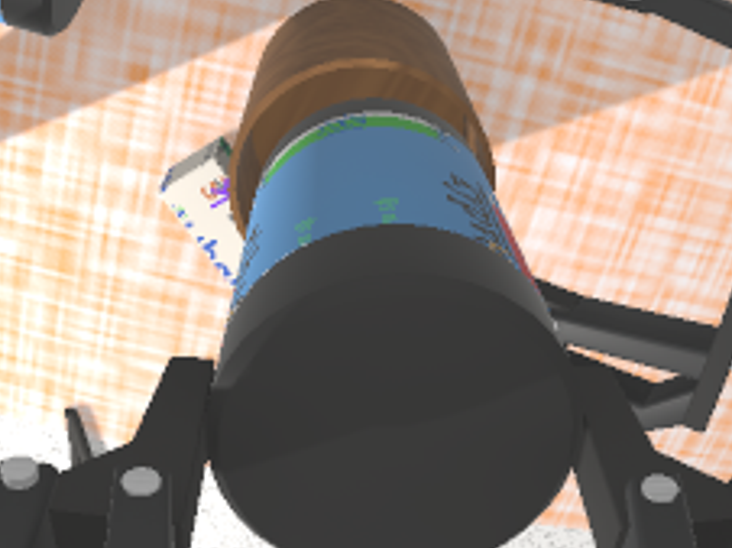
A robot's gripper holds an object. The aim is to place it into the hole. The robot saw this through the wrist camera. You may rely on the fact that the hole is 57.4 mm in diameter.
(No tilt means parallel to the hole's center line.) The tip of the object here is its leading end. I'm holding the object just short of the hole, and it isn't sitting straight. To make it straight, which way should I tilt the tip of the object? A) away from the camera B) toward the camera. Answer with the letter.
B

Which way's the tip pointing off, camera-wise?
Away from the camera.

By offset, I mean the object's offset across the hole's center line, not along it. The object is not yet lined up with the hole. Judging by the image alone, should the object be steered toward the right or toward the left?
Toward the left

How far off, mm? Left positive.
-1.9 mm

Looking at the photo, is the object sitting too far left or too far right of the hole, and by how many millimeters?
Too far right, 1.9 mm

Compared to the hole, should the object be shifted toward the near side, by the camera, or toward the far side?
Toward the near side, 2.3 mm.

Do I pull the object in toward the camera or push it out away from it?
Pull it in toward the camera, 2.3 mm.
